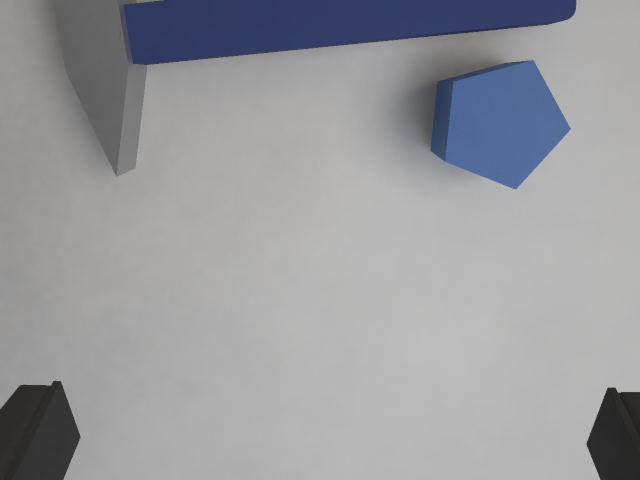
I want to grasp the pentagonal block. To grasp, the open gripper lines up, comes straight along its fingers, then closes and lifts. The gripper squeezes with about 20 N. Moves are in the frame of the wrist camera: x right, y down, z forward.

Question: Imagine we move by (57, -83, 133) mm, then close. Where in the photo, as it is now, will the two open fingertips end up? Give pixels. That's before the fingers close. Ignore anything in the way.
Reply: (355, 103) and (588, 103)

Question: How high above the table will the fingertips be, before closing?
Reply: 16 mm

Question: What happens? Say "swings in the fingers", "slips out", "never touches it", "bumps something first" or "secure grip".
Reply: secure grip
